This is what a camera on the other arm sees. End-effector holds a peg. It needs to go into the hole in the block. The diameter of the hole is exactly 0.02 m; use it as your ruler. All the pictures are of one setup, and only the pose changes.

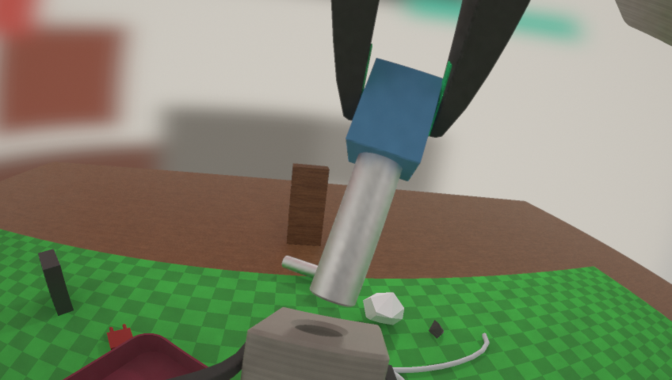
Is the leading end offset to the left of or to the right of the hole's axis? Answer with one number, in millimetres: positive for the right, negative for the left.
3
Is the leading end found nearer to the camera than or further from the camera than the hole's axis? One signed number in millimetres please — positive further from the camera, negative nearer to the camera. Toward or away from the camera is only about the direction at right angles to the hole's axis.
1
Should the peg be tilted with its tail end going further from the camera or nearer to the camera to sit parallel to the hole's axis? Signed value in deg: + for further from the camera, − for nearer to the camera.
1
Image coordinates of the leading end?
[331, 298]
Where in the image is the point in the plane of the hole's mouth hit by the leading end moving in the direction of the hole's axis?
[326, 328]

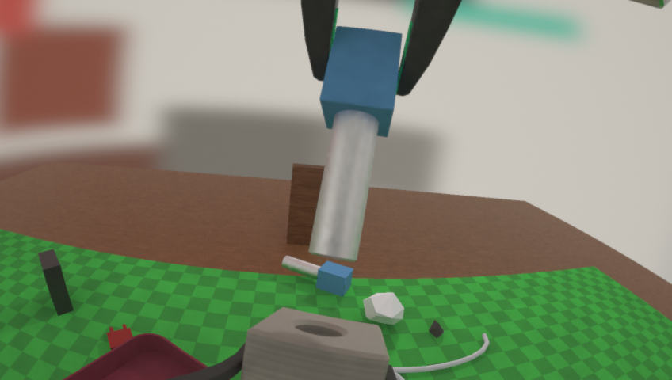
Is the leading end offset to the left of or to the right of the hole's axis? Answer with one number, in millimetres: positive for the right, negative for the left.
0
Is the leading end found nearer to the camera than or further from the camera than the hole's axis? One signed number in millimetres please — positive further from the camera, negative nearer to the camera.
0
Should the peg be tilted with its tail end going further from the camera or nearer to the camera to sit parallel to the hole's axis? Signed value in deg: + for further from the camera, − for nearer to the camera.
0
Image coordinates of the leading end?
[332, 257]
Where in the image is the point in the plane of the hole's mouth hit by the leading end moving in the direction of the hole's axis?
[319, 327]

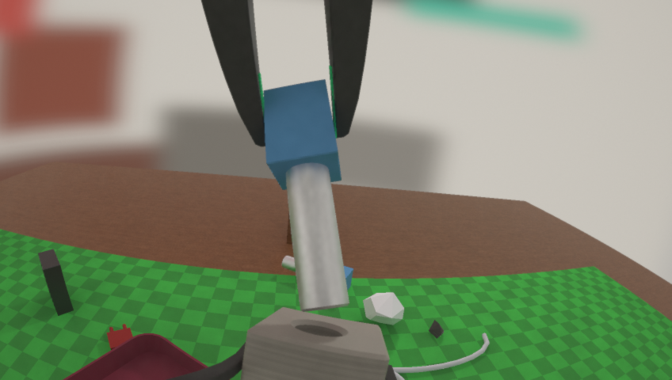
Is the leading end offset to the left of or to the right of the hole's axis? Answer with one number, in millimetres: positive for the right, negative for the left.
1
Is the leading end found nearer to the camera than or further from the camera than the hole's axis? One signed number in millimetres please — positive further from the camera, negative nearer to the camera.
-2
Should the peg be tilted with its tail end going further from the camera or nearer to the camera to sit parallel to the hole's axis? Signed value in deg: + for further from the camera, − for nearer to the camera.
-12
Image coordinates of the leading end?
[325, 309]
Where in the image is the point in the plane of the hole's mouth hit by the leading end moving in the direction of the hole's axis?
[321, 328]

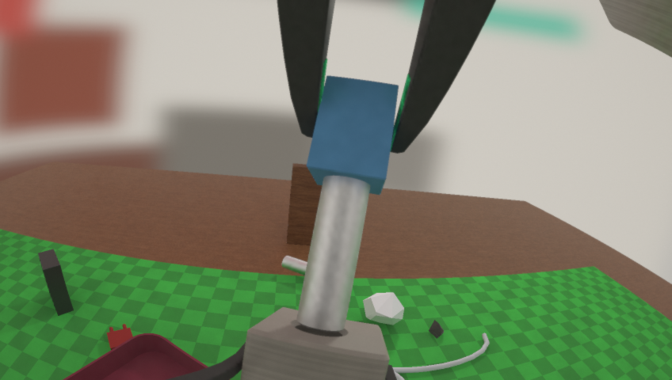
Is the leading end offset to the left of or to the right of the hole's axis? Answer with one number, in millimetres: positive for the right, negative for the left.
0
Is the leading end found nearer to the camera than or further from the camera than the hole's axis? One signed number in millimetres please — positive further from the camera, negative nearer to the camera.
0
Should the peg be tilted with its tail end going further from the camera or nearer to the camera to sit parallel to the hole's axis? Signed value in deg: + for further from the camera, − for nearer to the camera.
0
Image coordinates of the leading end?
[320, 325]
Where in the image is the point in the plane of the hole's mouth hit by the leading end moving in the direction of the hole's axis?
[319, 327]

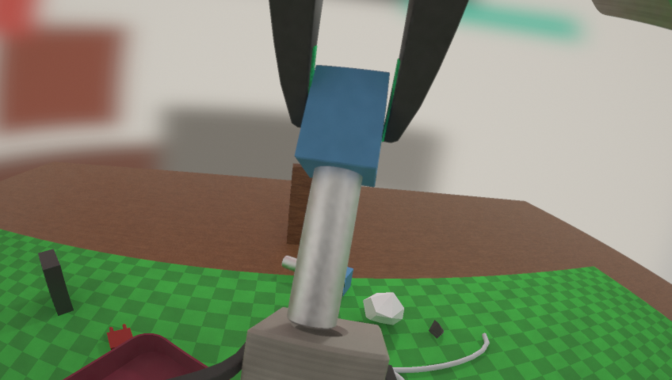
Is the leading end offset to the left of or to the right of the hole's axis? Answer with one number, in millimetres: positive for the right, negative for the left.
-4
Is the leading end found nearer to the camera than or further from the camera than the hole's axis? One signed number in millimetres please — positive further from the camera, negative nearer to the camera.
-5
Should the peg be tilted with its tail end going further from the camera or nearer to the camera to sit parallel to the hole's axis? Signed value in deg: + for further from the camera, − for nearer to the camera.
0
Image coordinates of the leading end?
[311, 322]
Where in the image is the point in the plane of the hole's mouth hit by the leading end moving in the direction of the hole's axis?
[310, 329]

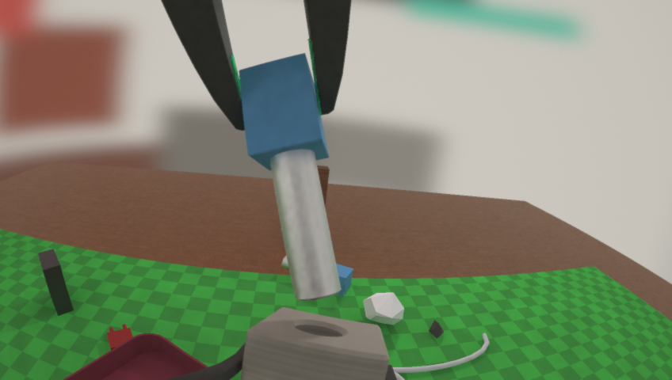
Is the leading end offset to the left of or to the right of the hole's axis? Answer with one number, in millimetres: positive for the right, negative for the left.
-3
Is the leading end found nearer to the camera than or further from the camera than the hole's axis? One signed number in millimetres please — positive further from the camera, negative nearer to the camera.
5
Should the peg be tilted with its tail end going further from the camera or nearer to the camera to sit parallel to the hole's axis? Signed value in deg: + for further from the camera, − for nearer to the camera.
2
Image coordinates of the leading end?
[318, 295]
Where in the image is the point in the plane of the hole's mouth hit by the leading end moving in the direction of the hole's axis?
[313, 323]

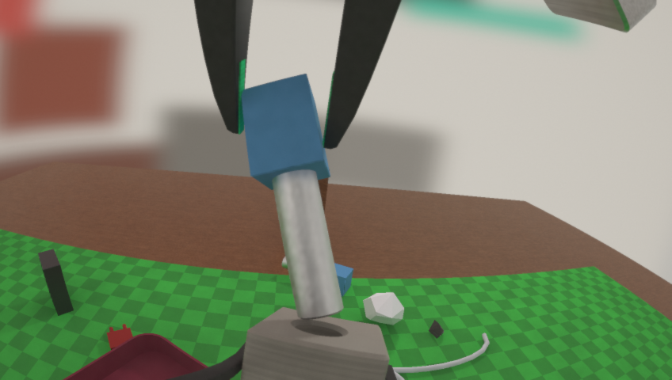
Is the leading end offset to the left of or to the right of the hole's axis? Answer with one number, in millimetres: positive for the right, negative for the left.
0
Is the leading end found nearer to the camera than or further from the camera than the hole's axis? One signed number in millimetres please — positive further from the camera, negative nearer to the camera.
5
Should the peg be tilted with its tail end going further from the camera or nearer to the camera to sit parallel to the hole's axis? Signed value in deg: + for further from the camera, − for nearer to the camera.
0
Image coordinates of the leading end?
[321, 313]
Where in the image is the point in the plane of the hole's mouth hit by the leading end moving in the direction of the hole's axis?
[319, 324]

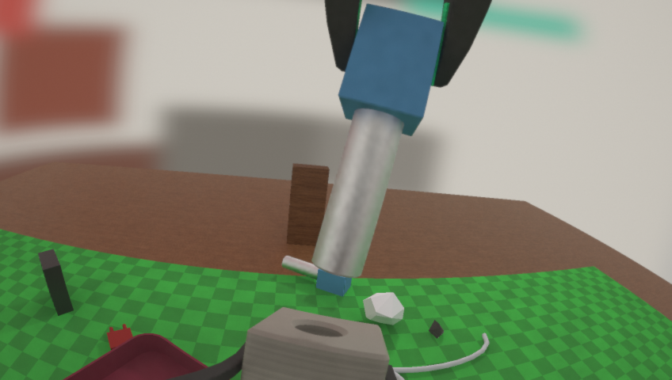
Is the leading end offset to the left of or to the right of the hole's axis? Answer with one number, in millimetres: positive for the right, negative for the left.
2
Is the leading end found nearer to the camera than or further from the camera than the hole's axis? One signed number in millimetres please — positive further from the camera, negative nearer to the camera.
-6
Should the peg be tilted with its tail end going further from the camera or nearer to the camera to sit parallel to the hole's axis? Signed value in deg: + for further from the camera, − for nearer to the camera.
10
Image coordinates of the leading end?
[335, 269]
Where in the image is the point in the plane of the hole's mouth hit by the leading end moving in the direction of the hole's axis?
[324, 332]
